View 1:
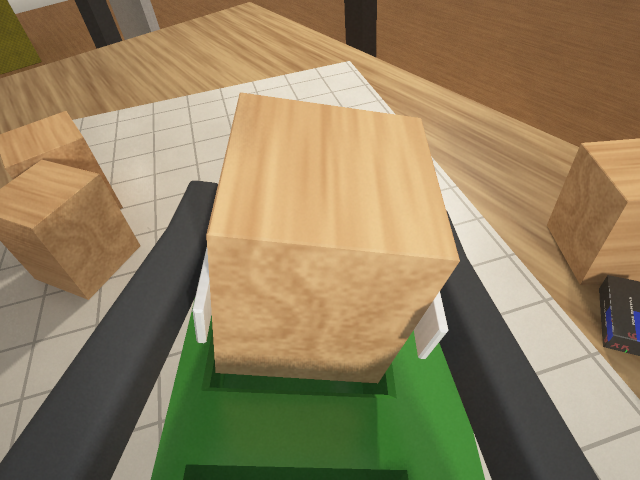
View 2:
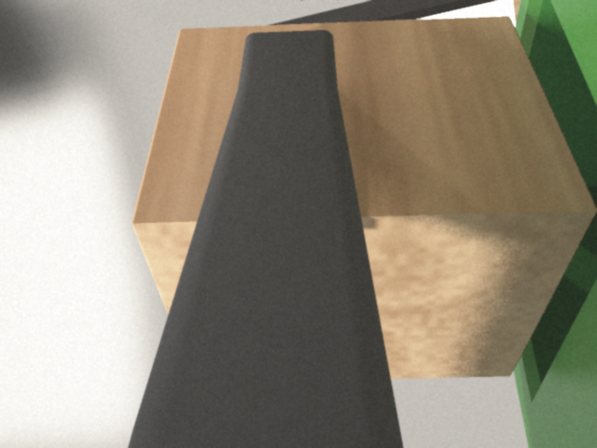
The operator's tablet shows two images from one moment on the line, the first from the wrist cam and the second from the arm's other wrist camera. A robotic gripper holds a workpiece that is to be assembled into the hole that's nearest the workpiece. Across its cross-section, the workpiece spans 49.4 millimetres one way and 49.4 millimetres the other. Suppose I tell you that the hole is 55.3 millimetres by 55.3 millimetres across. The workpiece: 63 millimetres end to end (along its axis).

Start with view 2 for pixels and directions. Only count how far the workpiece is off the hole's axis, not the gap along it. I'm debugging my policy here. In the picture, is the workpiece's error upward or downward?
Downward

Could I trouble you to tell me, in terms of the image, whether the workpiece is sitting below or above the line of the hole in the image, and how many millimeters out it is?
Below, 2 mm

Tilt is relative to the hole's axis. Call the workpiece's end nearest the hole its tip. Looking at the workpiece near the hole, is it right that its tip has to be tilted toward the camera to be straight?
Yes
